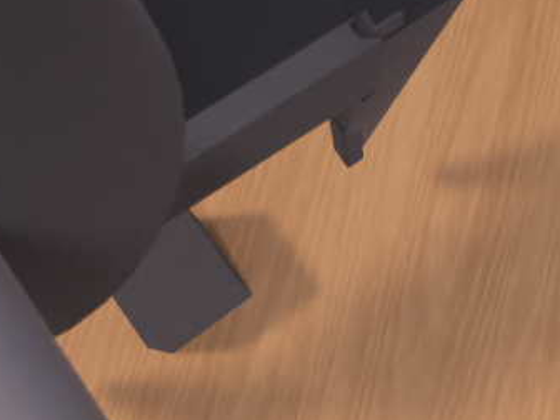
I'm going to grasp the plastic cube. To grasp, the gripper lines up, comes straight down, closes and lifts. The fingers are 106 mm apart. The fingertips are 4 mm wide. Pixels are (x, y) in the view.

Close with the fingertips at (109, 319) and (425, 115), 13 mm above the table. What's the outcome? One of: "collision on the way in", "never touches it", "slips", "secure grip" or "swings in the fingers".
secure grip
